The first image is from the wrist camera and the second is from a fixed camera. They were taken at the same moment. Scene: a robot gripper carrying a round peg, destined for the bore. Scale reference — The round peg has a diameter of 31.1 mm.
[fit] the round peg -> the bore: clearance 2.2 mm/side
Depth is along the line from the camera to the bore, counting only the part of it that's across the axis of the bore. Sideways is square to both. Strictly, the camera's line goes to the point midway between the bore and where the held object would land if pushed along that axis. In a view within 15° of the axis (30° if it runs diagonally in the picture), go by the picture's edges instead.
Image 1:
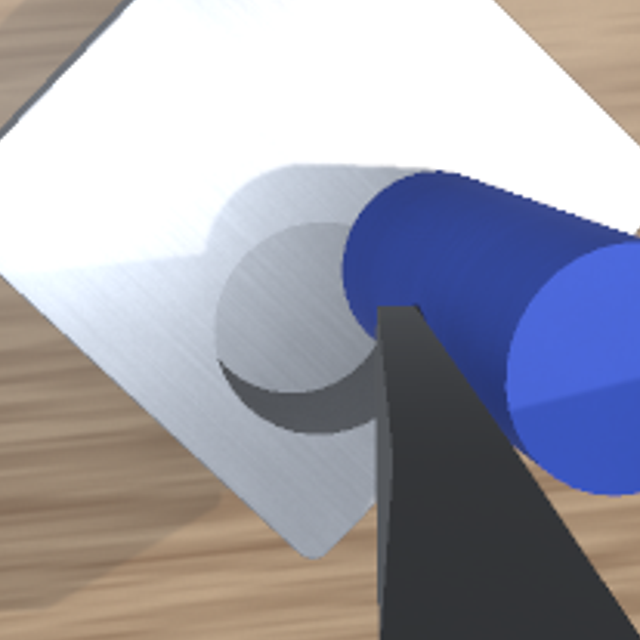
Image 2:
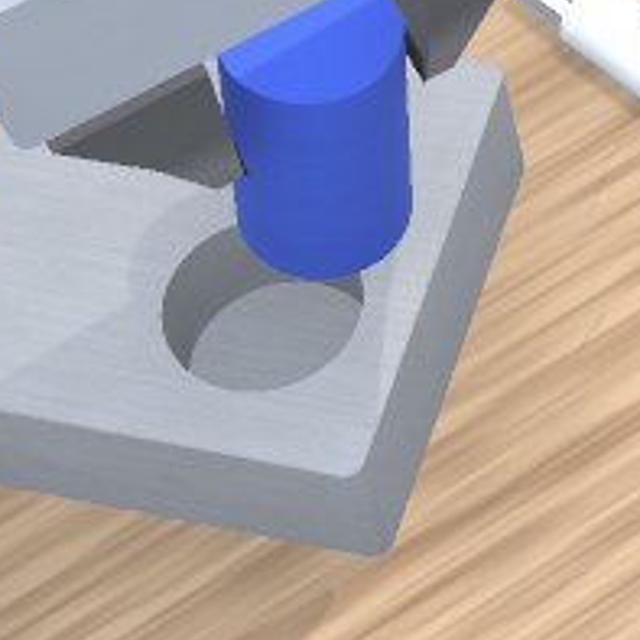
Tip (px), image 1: [433, 265]
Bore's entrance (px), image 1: [321, 328]
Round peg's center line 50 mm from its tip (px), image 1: [594, 352]
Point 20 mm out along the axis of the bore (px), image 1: [349, 360]
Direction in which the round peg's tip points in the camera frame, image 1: [-0.17, -0.10, 0.98]
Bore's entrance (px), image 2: [262, 303]
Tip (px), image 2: [324, 205]
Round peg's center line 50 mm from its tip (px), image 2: [311, 51]
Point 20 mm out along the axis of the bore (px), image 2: [242, 249]
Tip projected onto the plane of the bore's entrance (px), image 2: [327, 213]
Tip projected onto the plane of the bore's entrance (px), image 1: [428, 261]
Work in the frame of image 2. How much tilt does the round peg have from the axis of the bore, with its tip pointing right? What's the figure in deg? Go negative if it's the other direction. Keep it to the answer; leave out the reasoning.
-7
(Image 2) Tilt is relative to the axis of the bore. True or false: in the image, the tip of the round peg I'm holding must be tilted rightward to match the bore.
True
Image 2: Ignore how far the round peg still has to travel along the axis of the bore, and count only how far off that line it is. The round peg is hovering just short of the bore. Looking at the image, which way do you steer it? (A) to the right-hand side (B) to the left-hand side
B
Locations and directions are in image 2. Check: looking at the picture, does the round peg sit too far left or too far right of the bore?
Too far right
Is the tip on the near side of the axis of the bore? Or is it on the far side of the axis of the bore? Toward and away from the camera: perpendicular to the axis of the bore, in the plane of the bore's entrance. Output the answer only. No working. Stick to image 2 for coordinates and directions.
Far side
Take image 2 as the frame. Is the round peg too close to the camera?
No.
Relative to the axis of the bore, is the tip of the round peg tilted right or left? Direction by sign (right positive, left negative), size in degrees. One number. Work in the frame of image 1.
-7
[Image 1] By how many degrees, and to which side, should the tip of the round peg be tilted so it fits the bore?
7° to the right
